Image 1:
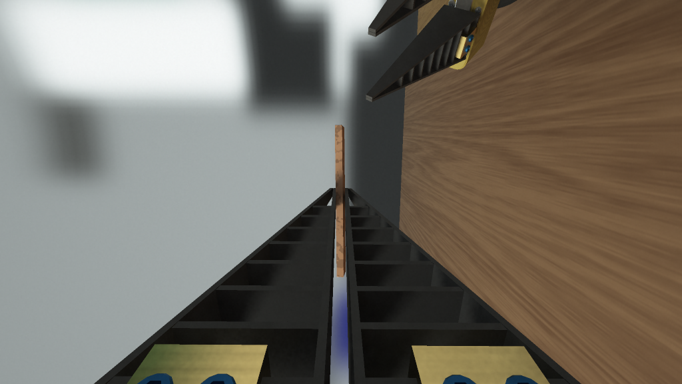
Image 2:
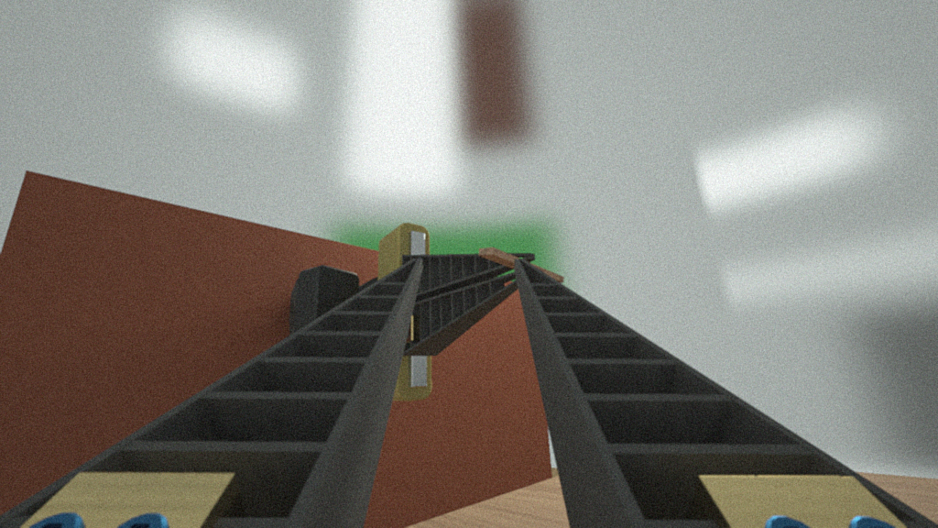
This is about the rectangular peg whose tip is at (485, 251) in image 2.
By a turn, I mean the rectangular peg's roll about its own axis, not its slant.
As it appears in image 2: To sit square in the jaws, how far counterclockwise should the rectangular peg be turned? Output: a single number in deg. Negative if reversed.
8.5

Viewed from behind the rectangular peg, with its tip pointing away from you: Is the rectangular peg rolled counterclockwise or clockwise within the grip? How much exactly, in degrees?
Counterclockwise, 8.5°
